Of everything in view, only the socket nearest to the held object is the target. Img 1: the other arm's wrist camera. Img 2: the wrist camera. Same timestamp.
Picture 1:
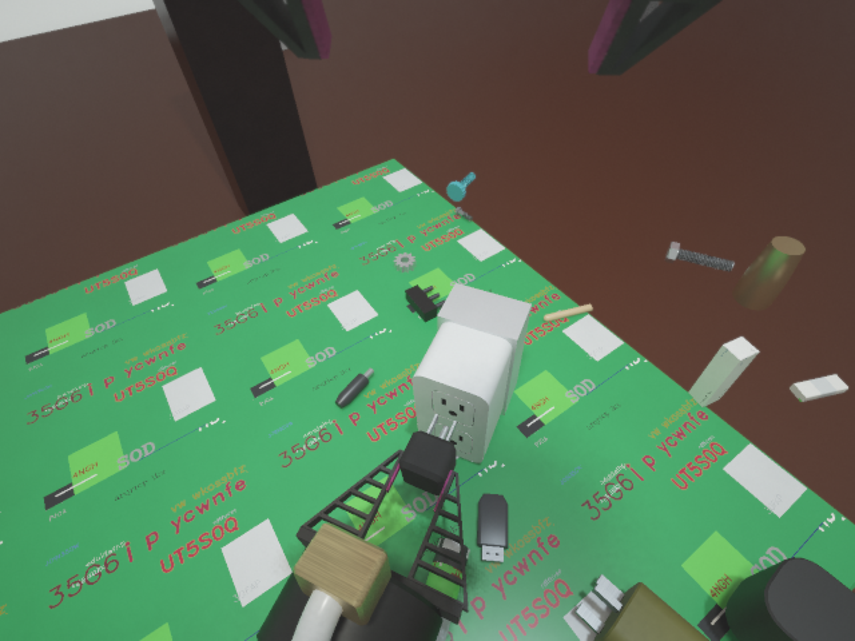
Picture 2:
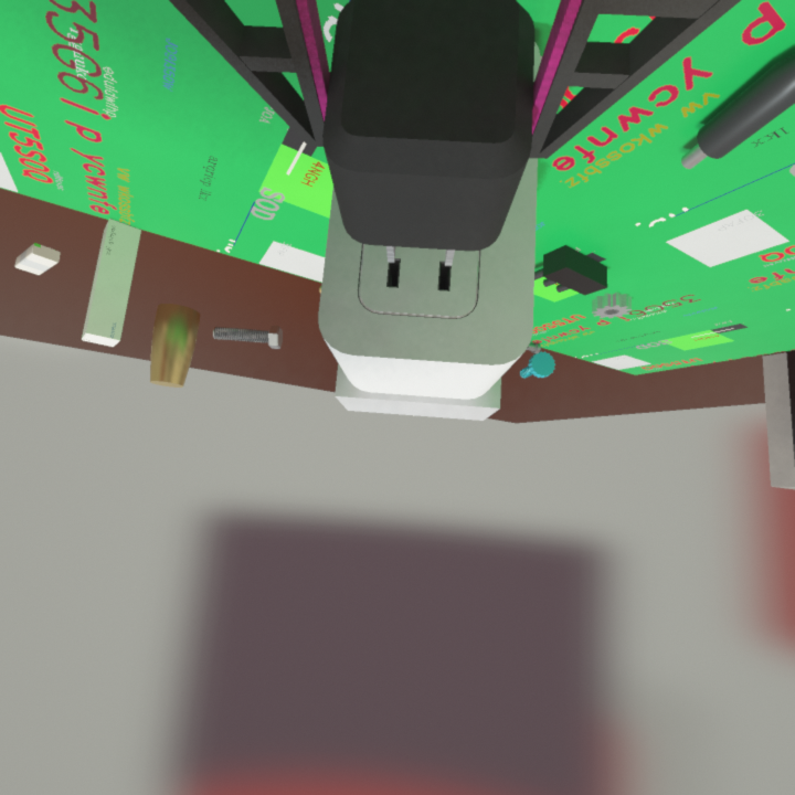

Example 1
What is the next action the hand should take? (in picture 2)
It's lined up and straight, so slide it straight in.
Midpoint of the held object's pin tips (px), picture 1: [446, 423]
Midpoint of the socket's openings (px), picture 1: [452, 409]
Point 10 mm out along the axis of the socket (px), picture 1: [447, 421]
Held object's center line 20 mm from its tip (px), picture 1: [434, 450]
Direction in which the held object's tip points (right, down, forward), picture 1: [0.40, -0.71, 0.58]
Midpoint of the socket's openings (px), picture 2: [420, 255]
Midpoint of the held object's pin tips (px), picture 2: [422, 230]
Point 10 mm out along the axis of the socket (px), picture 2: [421, 233]
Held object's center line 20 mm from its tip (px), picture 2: [425, 170]
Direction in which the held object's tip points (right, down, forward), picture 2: [0.02, 0.18, 0.98]
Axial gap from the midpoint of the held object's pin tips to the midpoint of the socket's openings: 11.0 mm
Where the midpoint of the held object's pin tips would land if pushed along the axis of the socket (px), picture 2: [420, 254]
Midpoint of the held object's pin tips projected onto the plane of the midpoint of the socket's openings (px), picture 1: [452, 409]
